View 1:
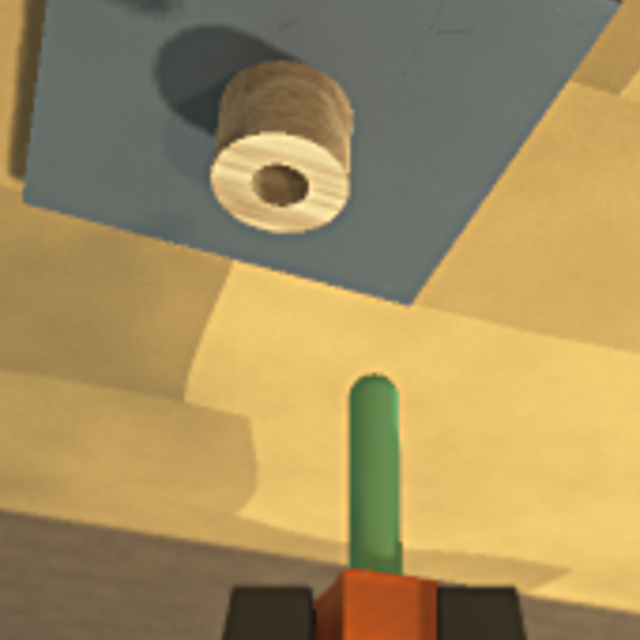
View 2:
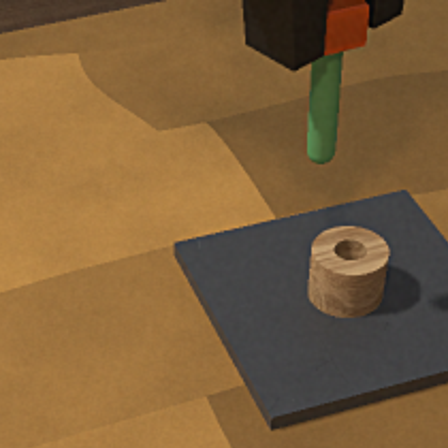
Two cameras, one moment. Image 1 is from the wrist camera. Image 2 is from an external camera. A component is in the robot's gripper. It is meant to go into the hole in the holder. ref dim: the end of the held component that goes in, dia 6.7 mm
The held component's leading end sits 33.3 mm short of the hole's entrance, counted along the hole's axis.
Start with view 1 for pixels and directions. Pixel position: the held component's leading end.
(373, 377)

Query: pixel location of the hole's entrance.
(280, 185)

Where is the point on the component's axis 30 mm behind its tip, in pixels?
(374, 587)

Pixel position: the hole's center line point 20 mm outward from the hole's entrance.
(270, 294)

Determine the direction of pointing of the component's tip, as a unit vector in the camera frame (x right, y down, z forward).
[-0.01, -0.90, 0.44]

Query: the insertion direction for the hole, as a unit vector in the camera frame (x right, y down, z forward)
[0.03, -0.89, 0.45]

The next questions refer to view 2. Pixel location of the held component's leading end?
(320, 161)

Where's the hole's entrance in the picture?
(350, 250)

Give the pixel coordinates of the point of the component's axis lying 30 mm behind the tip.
(328, 41)

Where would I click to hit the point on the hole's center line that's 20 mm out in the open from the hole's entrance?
(358, 185)

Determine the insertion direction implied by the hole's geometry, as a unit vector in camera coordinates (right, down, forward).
[0.00, 0.63, 0.78]

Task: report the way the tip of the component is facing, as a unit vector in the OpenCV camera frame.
[0.03, 0.62, 0.79]

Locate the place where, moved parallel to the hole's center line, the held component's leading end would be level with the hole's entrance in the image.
(309, 273)

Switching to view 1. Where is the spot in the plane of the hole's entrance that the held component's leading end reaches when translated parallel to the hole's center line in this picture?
(379, 189)

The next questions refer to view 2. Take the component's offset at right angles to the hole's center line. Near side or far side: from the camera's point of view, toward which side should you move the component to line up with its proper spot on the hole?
Far side

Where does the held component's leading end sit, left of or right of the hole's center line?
Left
